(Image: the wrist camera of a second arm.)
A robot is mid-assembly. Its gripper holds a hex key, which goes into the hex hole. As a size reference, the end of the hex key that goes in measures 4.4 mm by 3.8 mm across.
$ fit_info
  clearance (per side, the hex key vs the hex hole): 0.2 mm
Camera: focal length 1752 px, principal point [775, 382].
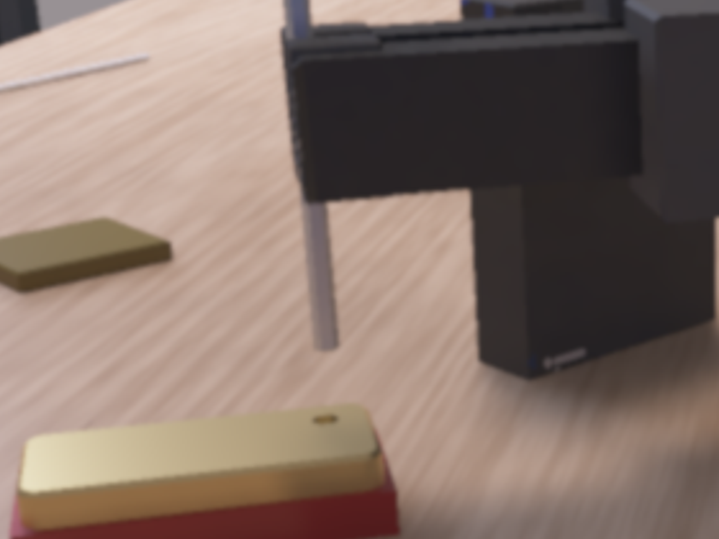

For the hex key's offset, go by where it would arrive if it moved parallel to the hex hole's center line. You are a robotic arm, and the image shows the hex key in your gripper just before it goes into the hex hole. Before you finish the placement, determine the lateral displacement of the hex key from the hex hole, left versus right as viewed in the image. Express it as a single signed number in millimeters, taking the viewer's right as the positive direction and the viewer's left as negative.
+1.2 mm
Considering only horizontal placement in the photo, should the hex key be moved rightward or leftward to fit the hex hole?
It should be moved leftward.
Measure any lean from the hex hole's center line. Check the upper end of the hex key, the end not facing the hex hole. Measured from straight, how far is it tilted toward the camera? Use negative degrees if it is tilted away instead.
-3°
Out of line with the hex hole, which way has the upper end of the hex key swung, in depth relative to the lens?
Away from the lens
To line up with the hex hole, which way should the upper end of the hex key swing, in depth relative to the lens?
Toward the lens
